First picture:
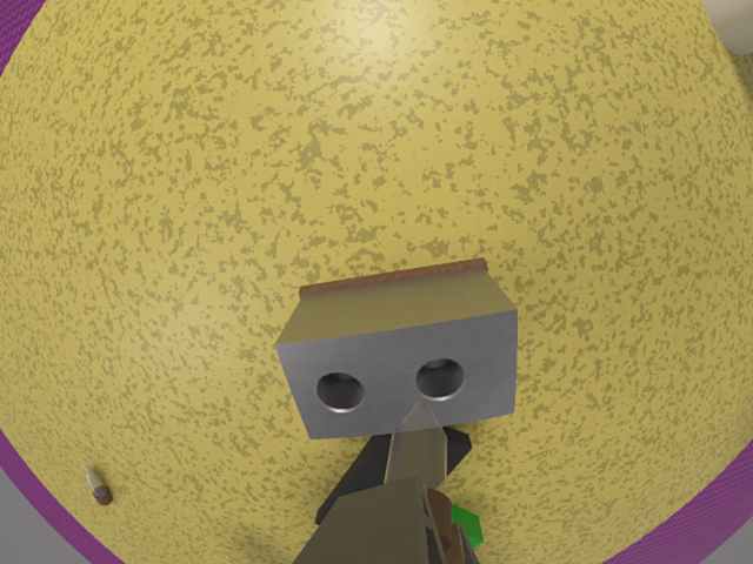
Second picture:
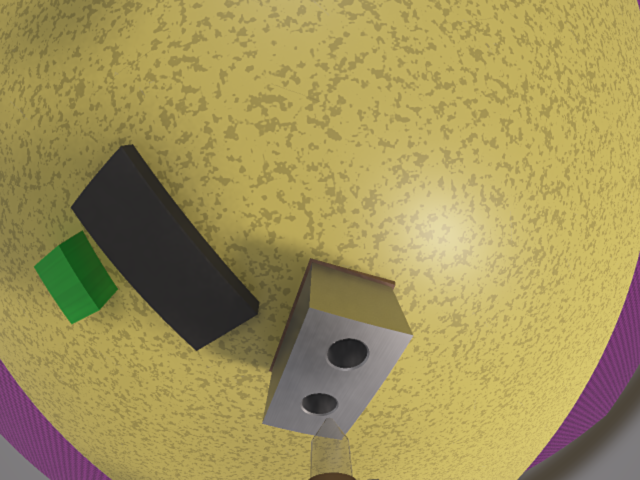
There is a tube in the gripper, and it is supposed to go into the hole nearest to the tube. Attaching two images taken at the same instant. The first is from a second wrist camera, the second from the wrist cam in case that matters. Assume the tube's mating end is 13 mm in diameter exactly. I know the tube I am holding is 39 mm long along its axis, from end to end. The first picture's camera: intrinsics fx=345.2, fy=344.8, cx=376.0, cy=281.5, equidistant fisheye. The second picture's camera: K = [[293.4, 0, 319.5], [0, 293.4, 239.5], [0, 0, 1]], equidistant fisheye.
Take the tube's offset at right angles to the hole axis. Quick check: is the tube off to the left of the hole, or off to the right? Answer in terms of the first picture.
It's off to the left.
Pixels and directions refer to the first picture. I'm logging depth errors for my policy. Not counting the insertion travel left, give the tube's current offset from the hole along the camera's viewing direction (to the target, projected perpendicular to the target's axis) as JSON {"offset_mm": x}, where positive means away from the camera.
{"offset_mm": -2}
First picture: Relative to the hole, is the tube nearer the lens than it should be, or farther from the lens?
Nearer
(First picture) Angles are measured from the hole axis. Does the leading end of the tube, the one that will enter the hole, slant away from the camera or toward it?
toward
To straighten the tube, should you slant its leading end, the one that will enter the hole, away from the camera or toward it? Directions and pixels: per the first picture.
away
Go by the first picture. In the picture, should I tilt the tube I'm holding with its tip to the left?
Yes
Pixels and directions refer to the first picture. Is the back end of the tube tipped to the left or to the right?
left
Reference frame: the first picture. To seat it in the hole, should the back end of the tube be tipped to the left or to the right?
right
